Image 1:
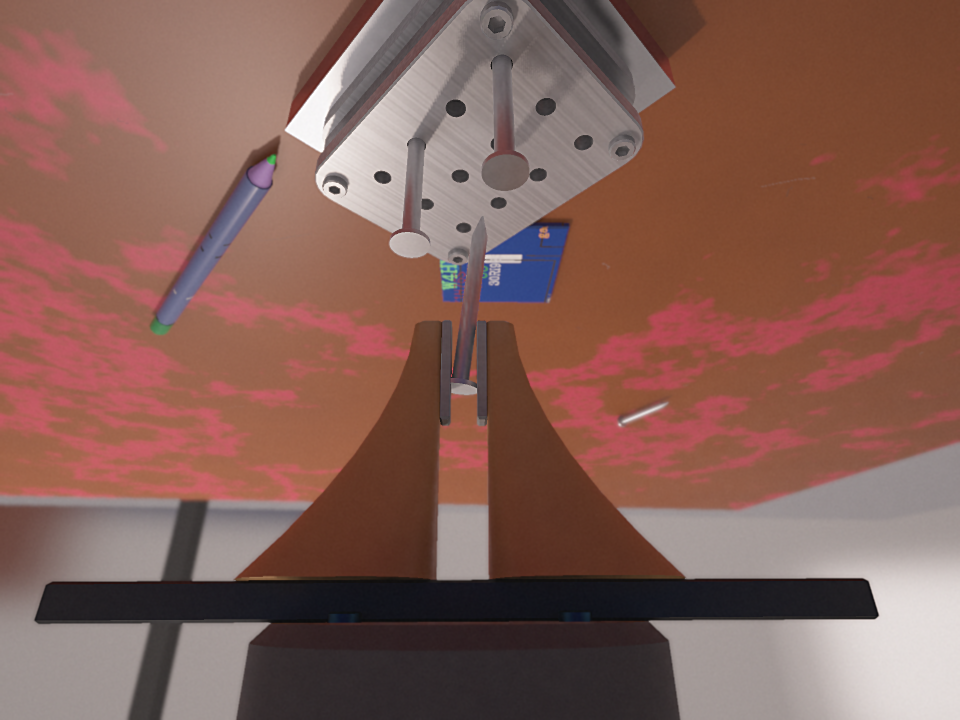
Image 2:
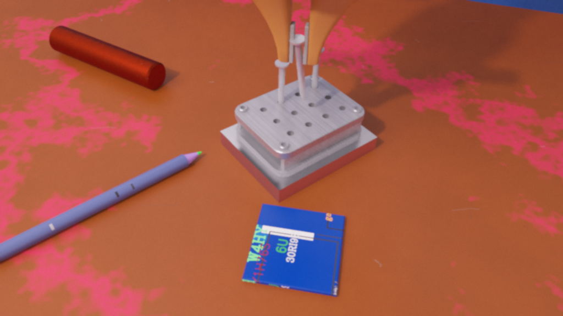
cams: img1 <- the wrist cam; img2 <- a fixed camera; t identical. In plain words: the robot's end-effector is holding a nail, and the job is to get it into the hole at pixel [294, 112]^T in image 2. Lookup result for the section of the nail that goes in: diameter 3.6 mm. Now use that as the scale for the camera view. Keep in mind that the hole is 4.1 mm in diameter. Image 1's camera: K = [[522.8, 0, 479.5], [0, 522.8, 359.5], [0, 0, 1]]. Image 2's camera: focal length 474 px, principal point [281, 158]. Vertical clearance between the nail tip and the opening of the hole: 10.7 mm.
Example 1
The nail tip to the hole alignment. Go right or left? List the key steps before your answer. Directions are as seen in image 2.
Tip at [303, 100], hole at [294, 112]
Gap along the axis ≈ 10.7 mm
Pushed straight in, it lands at [302, 115]
Its miss has a component of 8.6 px right
Scale that way ≈ 1.74 px/mm
Offset = 8.6 / 1.74 = 4.9 mm
=> Left
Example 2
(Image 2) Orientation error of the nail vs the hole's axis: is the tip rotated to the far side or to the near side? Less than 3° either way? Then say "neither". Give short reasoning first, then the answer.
If it were straight, the nail would be seen about 53° from end-on
It's seen about 48° from end-on
Its tail end leans 53 - 48 = 5° to the near side, so its tip points to the far side
=> Far side
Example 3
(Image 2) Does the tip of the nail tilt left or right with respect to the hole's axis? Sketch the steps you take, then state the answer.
Tip at [303, 100]
30 mm back along its center line: [299, 56]
If it were straight, that would be at [307, 53]
The difference has a component of 7.6 px left
At about 1.96 px/mm, that's 7.6 / 1.96 = 3.9 mm
Its tail end leans asin(3.9 / 30) = 7° that way, so its tip points right
=> Right
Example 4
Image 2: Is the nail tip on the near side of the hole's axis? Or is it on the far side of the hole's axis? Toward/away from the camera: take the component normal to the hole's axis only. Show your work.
Image 2: tip at [303, 100], hole at [294, 112]
Image 1: tip at [482, 216], hole at [460, 176]
Let g be the gap along the axis, d the offset away from image 2's camera, and s the offset to the right in image 2
s ≈ 4.9 mm
In image 2 it looks 7.0 mm out along the axis: 0.78 g + 0.62 d - 0.01 s = 7.0
In image 1 it looks 8.5 mm out along the axis: 0.7 g - 0.7 d - 0.1 s = 8.5
Solving: g = 10.7 mm, d = -2.1 mm
=> Near side
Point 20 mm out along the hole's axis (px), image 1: [459, 245]
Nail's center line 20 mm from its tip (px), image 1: [471, 295]
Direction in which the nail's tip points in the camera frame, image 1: [0.12, -0.93, 0.34]
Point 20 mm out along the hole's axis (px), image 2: [295, 84]
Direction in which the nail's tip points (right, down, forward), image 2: [0.11, 0.65, 0.75]
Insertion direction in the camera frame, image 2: [-0.02, 0.72, 0.69]
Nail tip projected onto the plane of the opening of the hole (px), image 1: [482, 181]
